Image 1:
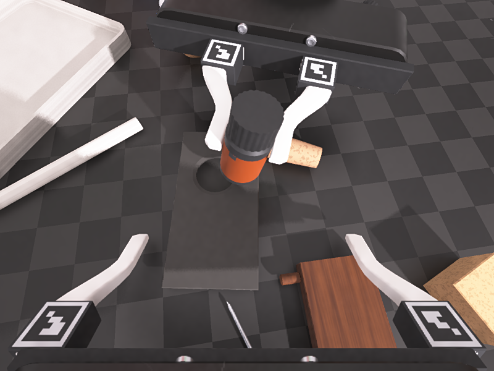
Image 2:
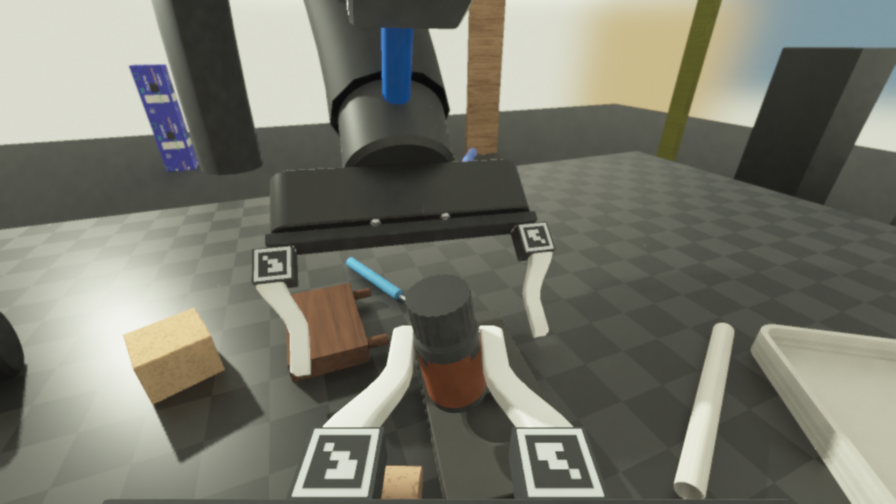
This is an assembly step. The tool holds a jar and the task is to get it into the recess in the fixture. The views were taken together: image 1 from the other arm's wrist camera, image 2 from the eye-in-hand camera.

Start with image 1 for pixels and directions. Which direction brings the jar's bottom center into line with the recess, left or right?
left
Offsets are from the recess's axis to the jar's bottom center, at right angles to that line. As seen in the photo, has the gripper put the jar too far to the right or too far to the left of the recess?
It has put it too far to the right.
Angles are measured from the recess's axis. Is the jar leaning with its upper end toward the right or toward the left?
Its upper end is leaning toward the right.
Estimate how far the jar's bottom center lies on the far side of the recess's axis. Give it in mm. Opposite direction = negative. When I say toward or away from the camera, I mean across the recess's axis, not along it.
-5.3
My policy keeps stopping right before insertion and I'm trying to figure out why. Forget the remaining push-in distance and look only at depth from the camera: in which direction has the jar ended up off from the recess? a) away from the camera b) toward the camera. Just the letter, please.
b
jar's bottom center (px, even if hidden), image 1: (239, 168)
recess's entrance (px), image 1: (215, 173)
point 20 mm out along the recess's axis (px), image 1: (211, 155)
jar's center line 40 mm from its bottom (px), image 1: (255, 118)
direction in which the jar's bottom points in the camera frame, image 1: [-0.18, 0.40, 0.90]
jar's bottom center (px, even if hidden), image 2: (458, 390)
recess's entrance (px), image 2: (496, 414)
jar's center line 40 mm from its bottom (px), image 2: (439, 304)
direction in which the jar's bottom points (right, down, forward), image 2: [0.15, 0.84, 0.52]
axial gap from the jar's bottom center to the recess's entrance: 12.7 mm
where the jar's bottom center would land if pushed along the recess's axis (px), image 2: (457, 414)
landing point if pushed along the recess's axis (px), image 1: (239, 178)
